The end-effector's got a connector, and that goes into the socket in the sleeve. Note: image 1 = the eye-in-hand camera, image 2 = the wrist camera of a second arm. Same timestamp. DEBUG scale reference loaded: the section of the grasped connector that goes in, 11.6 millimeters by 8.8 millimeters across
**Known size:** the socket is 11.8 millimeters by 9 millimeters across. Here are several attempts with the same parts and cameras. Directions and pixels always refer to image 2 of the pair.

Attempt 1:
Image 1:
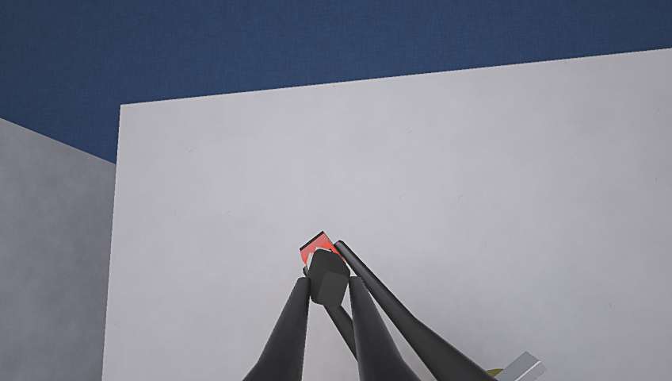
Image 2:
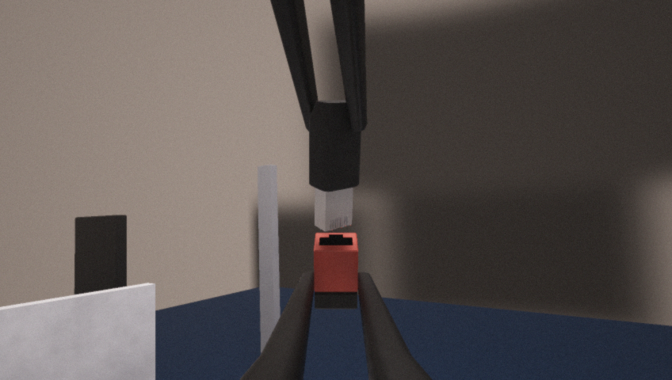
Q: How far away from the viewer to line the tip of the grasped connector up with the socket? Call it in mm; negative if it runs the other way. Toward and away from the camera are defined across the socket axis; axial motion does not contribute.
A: -3.1
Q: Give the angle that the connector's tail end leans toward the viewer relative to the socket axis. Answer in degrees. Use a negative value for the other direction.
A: -1
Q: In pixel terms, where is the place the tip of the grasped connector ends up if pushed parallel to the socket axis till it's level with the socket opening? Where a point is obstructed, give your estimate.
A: (333, 237)
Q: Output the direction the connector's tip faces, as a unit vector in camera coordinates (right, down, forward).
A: [-0.02, 0.95, 0.30]
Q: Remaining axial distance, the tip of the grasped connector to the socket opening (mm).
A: 4.7 mm

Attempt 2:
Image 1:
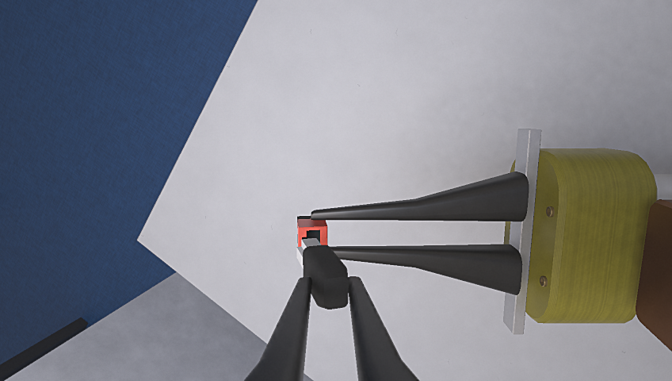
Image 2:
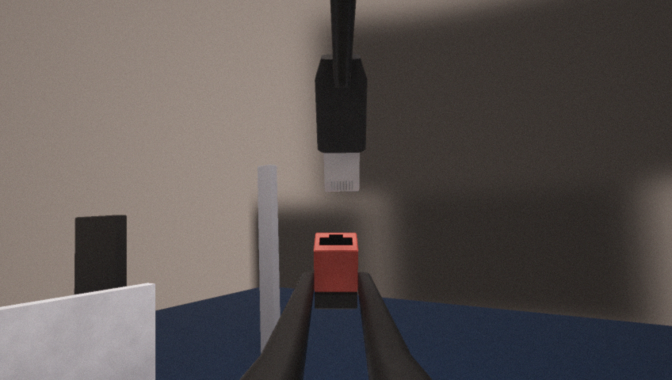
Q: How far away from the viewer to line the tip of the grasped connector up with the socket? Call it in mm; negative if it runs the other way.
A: -3.2
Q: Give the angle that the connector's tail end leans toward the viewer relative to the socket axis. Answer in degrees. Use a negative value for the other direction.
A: 9
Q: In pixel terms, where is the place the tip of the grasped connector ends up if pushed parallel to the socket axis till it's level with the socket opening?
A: (341, 237)
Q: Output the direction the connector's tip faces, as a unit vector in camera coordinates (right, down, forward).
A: [0.01, 0.89, 0.46]
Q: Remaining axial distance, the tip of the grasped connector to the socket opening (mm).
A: 19.0 mm
